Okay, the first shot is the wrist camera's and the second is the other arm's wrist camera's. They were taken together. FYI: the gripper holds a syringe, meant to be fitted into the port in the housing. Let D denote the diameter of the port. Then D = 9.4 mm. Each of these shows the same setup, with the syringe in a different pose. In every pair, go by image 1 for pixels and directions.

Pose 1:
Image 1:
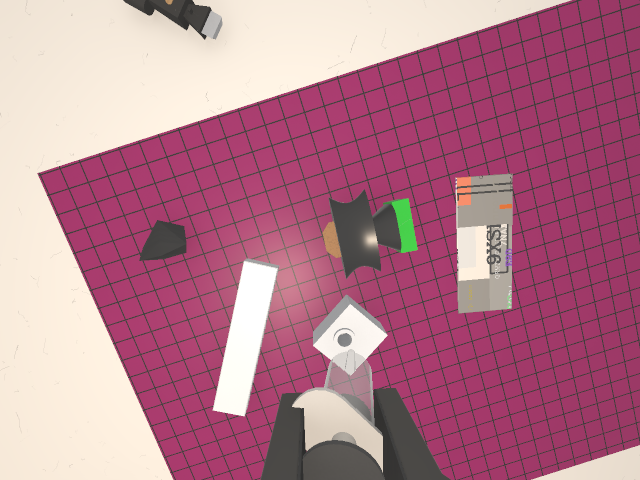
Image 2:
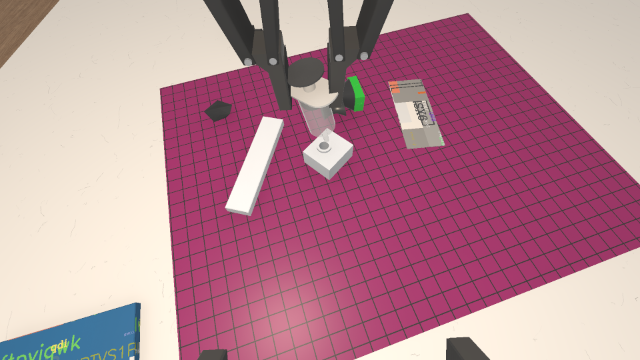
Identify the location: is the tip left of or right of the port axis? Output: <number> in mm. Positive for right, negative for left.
2.1
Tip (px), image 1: [351, 352]
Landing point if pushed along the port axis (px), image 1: [348, 342]

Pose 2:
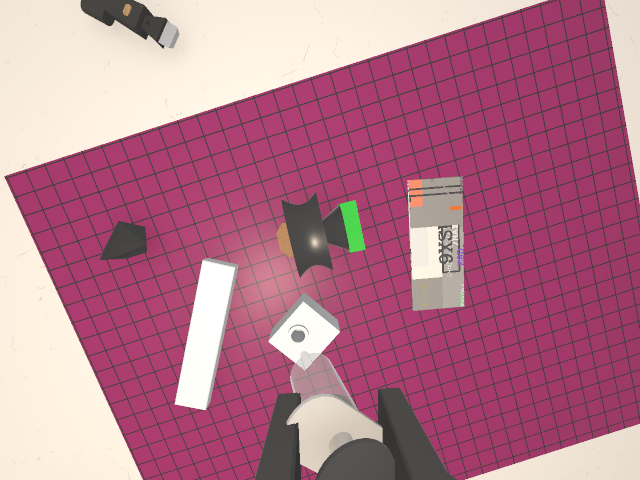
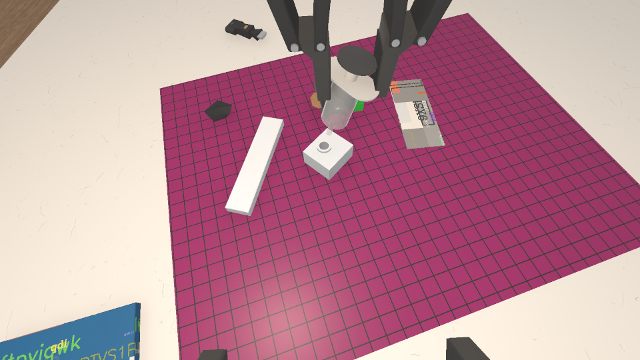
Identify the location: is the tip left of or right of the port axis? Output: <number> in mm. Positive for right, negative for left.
4.7
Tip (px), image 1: [303, 354]
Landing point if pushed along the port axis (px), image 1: [305, 337]

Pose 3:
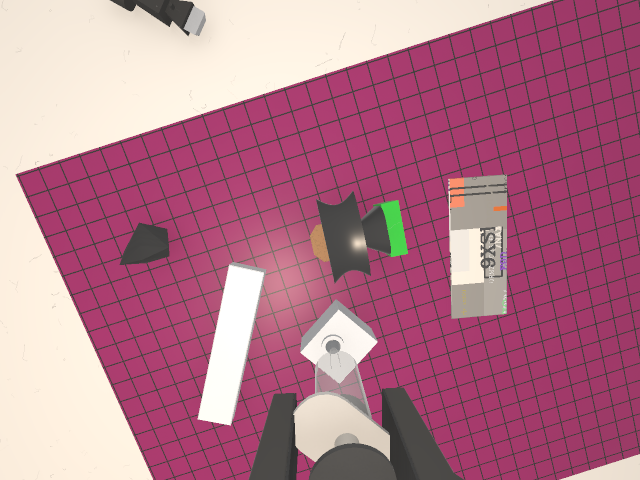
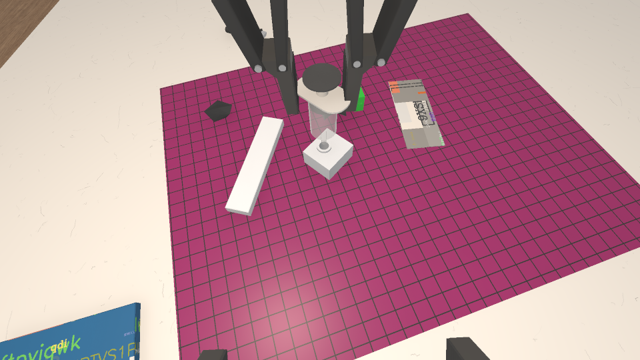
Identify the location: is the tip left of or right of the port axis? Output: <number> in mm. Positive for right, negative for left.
0.0
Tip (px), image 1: [333, 350]
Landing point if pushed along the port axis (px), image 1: [333, 346]

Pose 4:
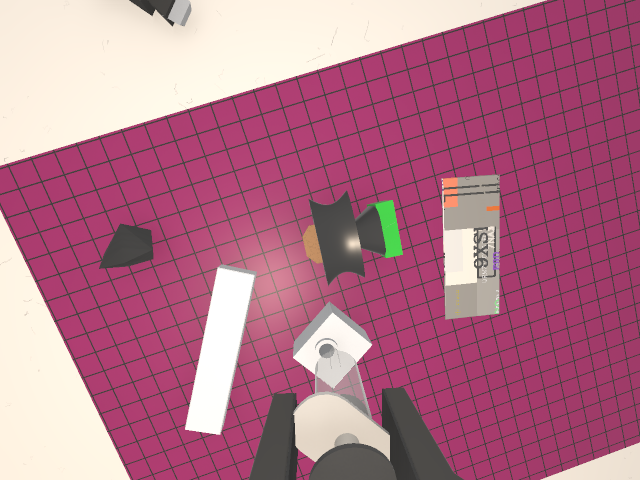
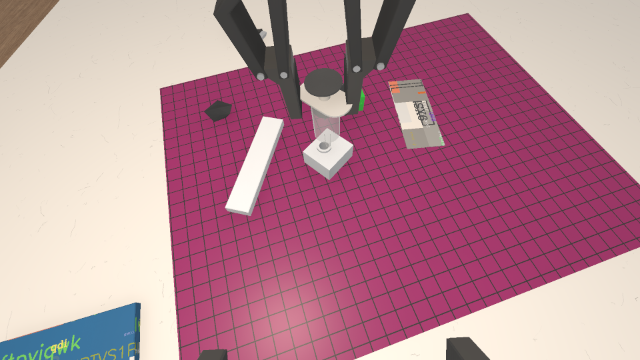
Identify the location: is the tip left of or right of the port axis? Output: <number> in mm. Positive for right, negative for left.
4.1
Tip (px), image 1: [333, 350]
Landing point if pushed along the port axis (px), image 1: [333, 350]

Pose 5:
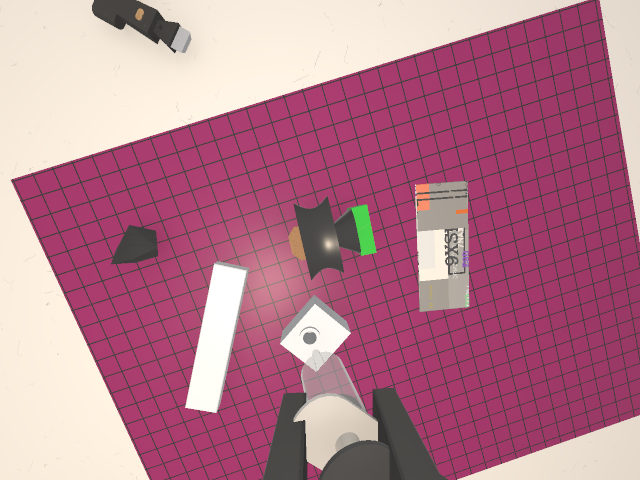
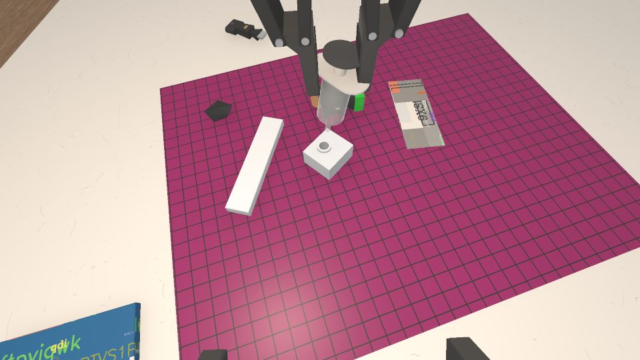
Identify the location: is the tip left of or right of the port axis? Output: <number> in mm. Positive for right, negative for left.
3.4
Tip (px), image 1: [315, 352]
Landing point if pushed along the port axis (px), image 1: [314, 335]
